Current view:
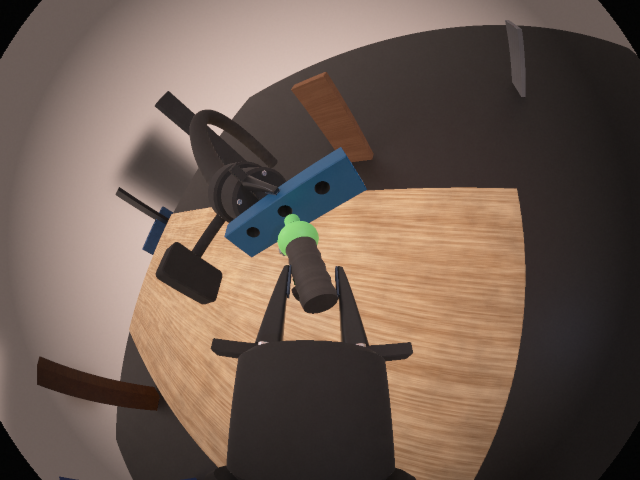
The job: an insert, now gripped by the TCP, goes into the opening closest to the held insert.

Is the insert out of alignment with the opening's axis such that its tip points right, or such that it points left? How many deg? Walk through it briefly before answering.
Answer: Tip at [291, 219]
50 mm back along its center line: [311, 278]
If it were straight, that would be at [294, 280]
The difference has a component of 17.1 px right
At about 1.92 px/mm, that's 17.1 / 1.92 = 8.9 mm
Its rear end leans asin(8.9 / 50) = 10° that way, so its tip points left
Answer: 10° left
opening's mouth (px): [285, 211]
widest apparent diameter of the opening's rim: 15 px
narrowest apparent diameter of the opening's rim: 12 px
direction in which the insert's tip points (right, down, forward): [-0.29, -0.67, 0.69]
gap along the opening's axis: 10.1 mm
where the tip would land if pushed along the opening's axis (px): [291, 211]
